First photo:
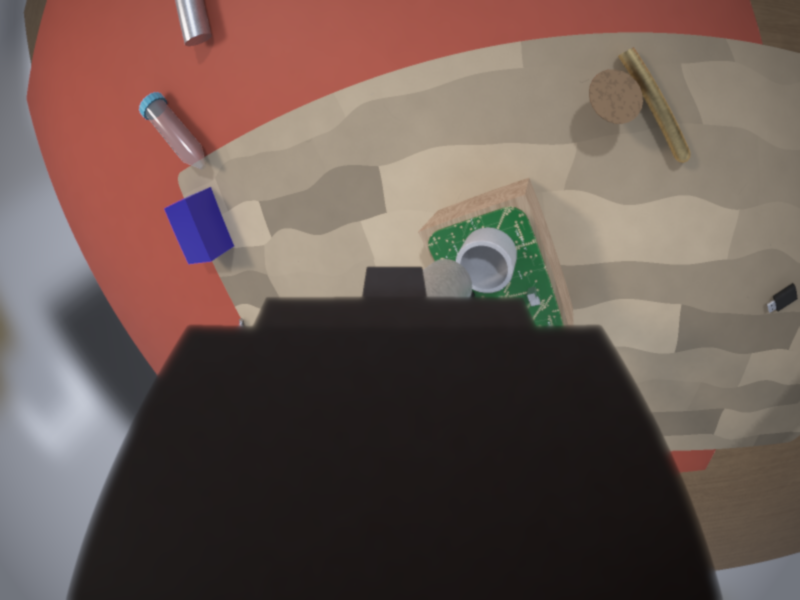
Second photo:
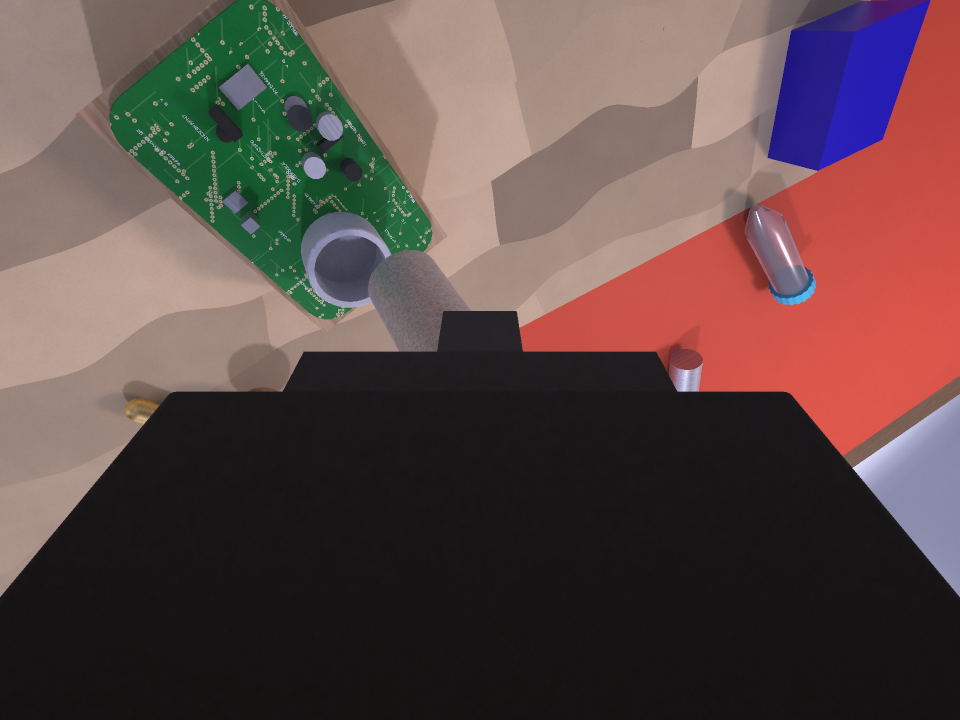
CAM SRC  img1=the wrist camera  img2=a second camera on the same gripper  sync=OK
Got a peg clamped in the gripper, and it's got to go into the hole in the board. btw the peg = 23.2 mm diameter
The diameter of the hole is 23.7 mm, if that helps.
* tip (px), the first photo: (447, 284)
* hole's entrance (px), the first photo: (483, 267)
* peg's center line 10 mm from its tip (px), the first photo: (439, 291)
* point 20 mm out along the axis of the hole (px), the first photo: (474, 289)
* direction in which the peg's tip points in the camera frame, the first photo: [0.46, -0.37, 0.80]
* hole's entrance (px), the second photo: (351, 270)
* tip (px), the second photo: (404, 282)
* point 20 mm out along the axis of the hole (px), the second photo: (364, 296)
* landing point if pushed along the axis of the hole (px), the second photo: (388, 259)
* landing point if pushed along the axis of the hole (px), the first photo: (458, 264)
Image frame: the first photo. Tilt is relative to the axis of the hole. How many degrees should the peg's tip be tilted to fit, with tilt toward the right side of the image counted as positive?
-7°
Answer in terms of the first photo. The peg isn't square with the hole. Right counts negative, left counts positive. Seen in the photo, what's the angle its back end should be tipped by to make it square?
-7°
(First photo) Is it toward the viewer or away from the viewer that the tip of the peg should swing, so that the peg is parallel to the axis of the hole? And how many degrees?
9° toward
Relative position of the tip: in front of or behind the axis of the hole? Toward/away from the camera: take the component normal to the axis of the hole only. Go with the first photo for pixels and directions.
behind
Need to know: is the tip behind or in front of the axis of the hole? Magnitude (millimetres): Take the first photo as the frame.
4.8 mm behind
